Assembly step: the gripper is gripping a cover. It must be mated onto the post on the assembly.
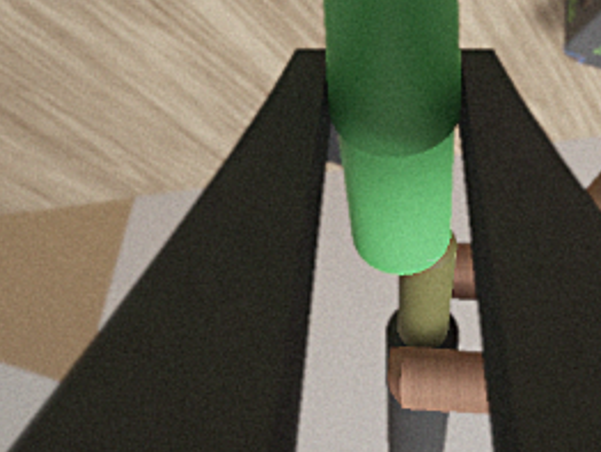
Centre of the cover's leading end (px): (401,231)
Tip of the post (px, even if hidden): (428,236)
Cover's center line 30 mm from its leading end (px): (393,71)
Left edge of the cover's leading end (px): (351,230)
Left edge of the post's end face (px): (412,235)
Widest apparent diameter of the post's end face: 32 px
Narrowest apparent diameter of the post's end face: 28 px
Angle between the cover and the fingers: 72°
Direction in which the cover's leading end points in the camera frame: [0.03, 0.63, 0.78]
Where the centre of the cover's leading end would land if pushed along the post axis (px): (401,237)
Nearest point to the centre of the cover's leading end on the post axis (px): (428,230)

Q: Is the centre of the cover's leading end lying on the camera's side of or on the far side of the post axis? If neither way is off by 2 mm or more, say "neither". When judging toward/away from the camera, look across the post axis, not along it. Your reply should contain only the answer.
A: neither

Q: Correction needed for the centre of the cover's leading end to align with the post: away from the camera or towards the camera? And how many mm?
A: 0 mm

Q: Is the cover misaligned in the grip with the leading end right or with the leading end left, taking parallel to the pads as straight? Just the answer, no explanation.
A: Right

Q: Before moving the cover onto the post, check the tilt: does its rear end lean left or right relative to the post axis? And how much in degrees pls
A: Left, 2°

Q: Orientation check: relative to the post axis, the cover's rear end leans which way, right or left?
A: Left
